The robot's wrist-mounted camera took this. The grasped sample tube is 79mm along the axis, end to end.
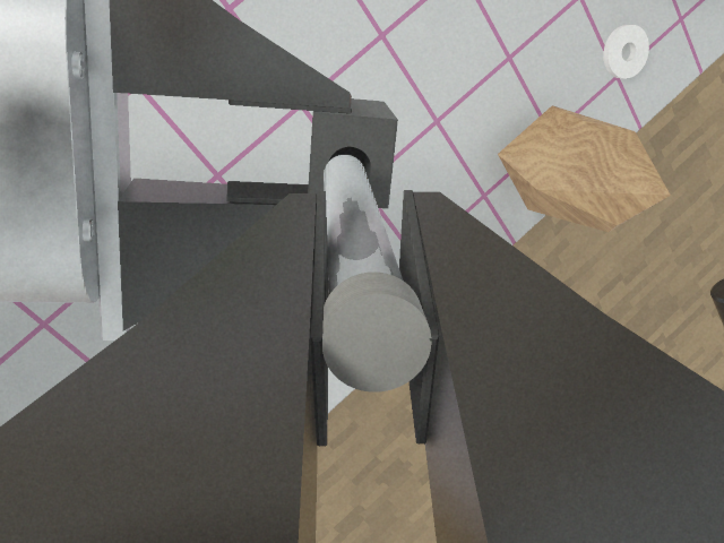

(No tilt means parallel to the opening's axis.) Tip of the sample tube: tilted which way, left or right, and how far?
2° to the left
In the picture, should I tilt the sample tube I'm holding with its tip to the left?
No
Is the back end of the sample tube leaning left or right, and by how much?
Right, 2°
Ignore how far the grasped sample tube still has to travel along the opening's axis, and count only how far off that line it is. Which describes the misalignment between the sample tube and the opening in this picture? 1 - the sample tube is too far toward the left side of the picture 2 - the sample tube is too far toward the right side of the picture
1
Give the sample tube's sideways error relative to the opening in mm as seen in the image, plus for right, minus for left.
-1.3 mm
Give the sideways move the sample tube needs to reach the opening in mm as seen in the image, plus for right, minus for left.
+1.3 mm
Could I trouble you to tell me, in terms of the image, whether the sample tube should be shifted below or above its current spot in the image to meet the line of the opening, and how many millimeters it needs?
Below, 0.6 mm
